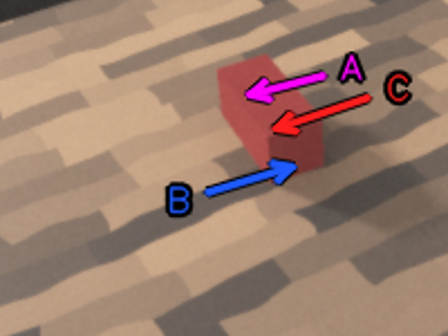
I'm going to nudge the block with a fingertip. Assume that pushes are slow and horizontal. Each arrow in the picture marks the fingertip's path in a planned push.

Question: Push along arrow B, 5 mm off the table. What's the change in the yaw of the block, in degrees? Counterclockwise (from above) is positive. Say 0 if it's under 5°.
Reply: 34
